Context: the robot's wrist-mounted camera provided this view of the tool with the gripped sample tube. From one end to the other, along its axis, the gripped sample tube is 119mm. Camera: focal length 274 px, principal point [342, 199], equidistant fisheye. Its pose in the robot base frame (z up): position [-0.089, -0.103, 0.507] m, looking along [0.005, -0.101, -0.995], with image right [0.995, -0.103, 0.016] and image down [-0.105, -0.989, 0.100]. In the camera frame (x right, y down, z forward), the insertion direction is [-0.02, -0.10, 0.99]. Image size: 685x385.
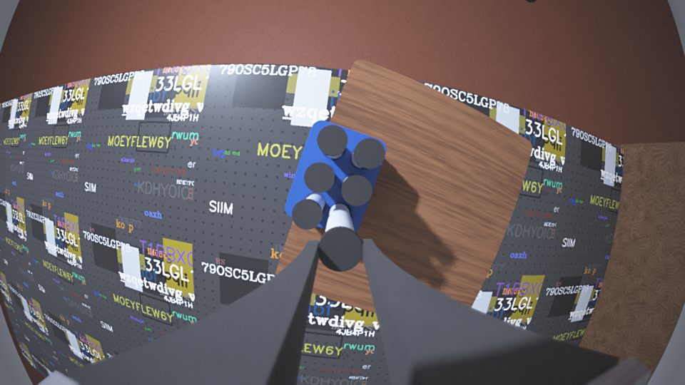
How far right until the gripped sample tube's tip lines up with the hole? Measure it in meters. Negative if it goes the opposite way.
0.0029
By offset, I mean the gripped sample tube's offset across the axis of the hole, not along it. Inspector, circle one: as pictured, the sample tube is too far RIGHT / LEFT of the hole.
Left
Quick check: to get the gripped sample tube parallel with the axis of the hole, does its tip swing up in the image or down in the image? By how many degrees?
0°
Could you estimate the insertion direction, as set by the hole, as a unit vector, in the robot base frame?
[0.00, 0.00, -1.00]
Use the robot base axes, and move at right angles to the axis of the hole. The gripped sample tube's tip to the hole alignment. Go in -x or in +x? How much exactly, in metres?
+x, 0.0027 m
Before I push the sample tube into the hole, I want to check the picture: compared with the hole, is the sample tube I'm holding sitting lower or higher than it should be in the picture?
higher
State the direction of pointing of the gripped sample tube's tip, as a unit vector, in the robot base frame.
[0.00, 0.00, -1.00]
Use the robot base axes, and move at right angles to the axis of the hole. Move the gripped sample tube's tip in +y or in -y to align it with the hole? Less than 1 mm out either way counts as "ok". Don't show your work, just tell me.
-y
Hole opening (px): [342, 213]
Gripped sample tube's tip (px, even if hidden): [339, 213]
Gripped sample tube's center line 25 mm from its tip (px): [339, 218]
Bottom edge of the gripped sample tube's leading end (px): [339, 222]
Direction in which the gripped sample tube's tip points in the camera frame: [-0.02, -0.10, 0.99]
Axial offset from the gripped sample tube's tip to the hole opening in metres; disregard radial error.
Can't tell exactly when looking along the axis: probably 0.0000 to 0.0220 m. A side view would help.
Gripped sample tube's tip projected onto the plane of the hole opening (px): [339, 211]
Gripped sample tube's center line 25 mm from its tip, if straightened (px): [339, 218]
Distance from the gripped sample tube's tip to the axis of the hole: 0.0032 m
